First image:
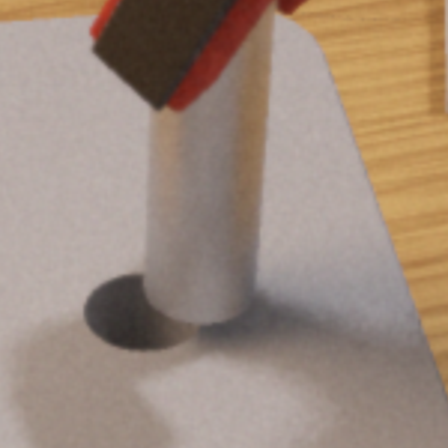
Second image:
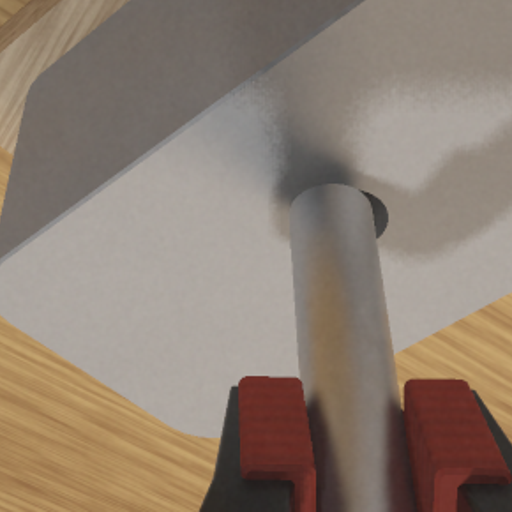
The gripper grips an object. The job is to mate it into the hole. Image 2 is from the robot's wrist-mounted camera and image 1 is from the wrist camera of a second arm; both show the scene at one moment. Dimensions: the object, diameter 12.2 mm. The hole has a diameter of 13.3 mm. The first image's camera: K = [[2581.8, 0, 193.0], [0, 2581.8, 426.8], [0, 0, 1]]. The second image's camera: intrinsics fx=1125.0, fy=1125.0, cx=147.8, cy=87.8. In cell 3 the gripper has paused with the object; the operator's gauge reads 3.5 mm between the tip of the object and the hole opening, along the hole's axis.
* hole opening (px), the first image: [143, 311]
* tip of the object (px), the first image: [199, 291]
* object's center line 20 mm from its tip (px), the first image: [207, 144]
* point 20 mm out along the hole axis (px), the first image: [146, 166]
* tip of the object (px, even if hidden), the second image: [330, 210]
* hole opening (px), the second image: [344, 220]
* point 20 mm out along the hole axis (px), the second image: [357, 322]
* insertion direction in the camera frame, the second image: [0.05, -0.62, 0.79]
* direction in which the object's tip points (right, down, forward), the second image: [0.05, -0.61, 0.79]
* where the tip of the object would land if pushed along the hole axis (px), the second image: [328, 194]
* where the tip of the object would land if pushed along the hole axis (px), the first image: [198, 316]
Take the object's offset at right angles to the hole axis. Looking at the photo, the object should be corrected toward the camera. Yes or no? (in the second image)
No
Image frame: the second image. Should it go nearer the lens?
No
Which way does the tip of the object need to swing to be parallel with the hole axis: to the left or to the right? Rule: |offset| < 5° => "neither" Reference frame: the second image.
neither
